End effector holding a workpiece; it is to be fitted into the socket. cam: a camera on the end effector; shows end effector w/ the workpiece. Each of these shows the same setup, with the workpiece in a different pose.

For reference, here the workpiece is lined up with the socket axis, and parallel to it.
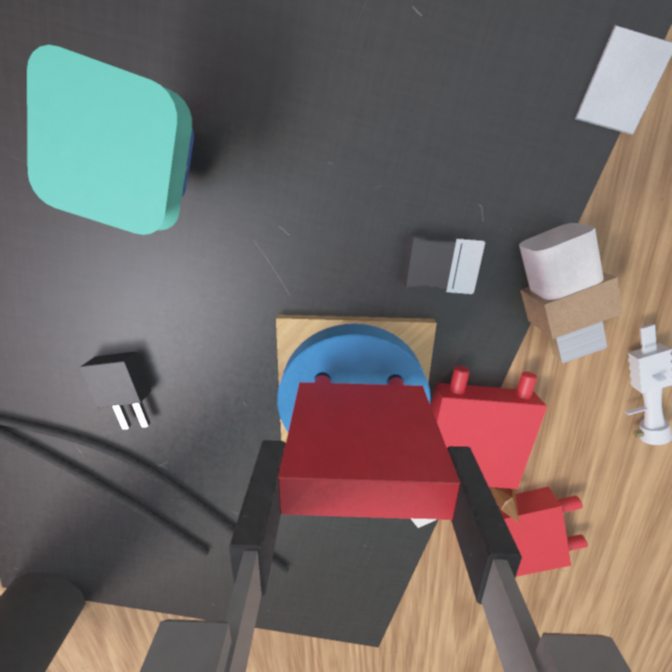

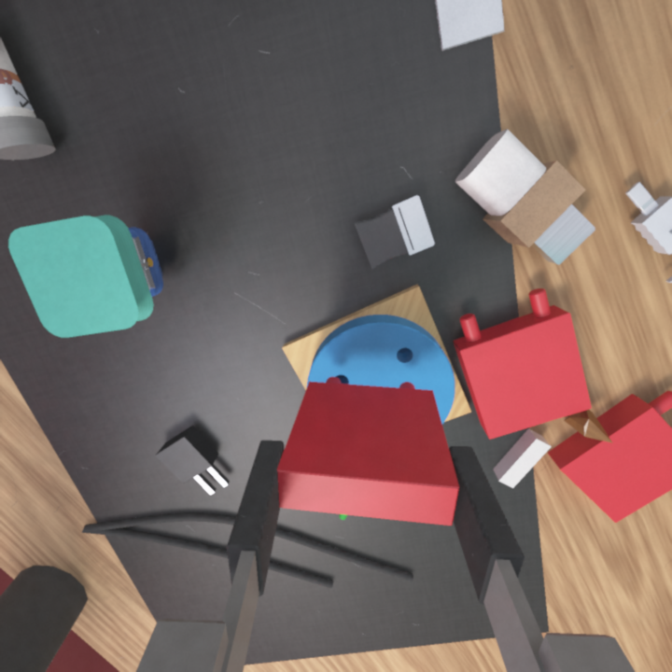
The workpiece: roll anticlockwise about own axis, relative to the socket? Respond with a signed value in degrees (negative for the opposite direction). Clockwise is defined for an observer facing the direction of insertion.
-27
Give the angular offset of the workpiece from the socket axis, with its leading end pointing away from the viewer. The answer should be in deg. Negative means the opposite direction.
-2
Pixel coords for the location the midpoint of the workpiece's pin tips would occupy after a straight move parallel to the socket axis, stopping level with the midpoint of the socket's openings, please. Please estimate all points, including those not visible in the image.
(369, 375)
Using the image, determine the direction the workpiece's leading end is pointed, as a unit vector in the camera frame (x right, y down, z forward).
[0.11, -0.37, 0.92]

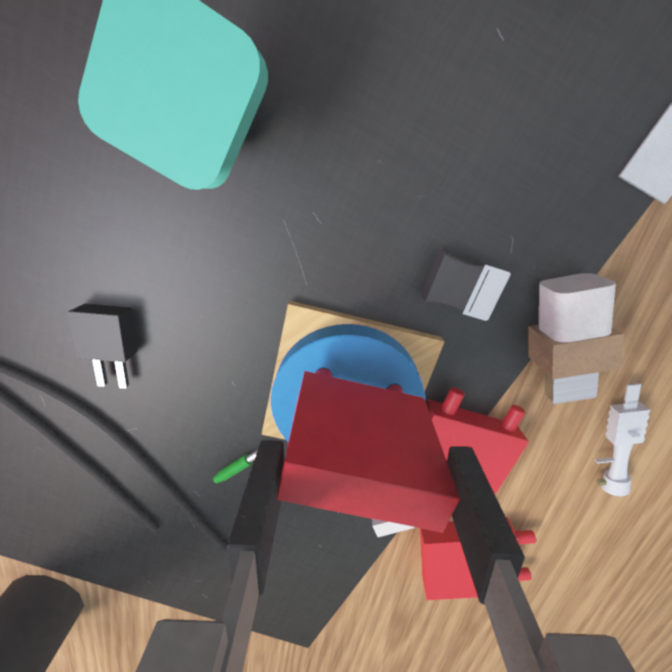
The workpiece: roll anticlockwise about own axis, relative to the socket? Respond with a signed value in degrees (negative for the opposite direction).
0
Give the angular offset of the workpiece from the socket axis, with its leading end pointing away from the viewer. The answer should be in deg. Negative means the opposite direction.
0
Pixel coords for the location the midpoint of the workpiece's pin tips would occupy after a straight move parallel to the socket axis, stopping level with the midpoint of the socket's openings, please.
(359, 382)
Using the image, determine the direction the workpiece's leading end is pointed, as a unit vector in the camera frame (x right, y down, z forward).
[0.02, -0.39, 0.92]
